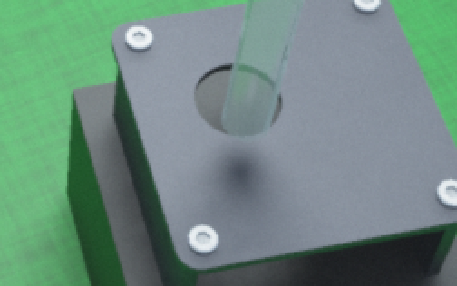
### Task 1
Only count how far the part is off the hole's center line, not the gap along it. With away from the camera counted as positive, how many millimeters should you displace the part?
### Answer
11 mm

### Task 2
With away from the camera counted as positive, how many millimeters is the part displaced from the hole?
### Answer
-11 mm

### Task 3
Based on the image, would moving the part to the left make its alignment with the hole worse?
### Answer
No

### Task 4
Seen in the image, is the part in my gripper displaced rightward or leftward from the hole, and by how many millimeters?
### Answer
Rightward, 2 mm
